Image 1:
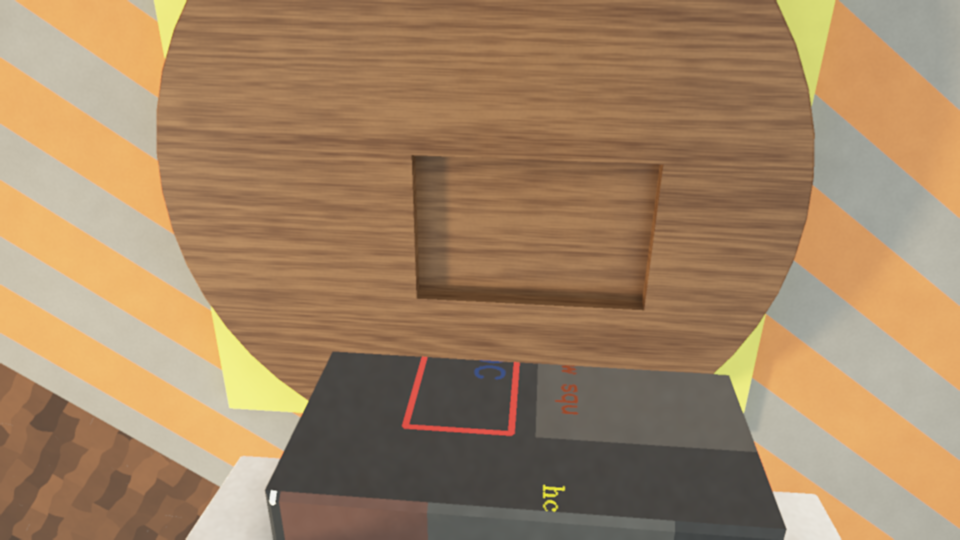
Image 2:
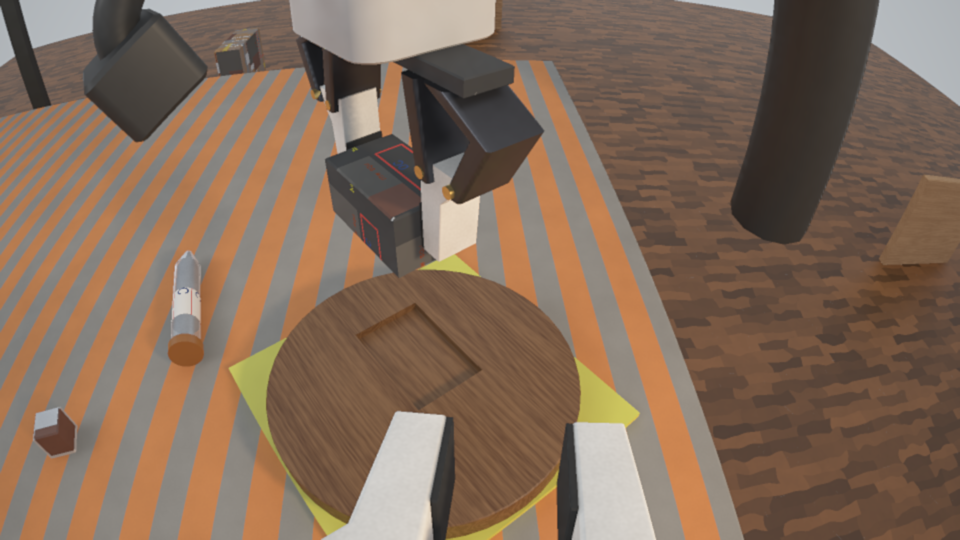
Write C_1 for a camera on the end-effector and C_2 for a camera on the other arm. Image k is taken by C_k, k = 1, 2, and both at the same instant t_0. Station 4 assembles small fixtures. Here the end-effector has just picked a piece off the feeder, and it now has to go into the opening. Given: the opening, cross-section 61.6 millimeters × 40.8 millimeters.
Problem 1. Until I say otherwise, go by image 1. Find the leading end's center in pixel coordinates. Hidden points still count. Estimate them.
(522, 453)
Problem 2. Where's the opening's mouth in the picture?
(532, 235)
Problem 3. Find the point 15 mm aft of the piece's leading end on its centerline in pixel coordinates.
(518, 532)
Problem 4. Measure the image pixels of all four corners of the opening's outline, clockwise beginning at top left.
(411, 155), (663, 164), (644, 310), (416, 298)
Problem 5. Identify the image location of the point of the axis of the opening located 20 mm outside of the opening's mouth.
(530, 270)
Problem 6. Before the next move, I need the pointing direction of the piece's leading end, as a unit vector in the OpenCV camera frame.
[0.09, -0.45, 0.89]
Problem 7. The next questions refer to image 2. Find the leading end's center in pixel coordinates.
(397, 227)
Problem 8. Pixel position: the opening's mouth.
(416, 352)
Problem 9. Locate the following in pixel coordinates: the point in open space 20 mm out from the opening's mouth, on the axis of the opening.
(414, 327)
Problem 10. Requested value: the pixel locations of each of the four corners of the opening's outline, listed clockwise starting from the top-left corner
(355, 334), (415, 302), (482, 369), (418, 410)
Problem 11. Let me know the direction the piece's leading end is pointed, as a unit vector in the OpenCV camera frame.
[-0.03, 0.73, 0.68]
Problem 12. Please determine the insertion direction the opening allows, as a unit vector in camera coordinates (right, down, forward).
[-0.02, 0.73, 0.68]
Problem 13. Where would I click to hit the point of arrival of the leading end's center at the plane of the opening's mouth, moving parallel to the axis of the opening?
(411, 355)
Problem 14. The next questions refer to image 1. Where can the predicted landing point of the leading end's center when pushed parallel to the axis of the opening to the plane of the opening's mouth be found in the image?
(533, 223)
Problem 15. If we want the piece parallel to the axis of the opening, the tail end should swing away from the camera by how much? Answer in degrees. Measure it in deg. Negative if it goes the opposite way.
0
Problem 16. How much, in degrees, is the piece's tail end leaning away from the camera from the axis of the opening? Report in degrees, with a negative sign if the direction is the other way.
0
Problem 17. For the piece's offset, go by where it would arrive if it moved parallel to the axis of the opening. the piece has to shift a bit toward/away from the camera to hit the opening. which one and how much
away, 3.4 mm
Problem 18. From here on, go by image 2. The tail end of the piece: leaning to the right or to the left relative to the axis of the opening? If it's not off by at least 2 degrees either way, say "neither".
neither
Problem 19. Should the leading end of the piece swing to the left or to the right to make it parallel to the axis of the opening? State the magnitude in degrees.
0 degrees
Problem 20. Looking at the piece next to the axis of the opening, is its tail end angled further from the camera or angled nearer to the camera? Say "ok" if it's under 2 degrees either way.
ok
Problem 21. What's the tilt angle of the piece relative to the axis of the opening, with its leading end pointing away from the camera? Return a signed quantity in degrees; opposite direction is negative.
0
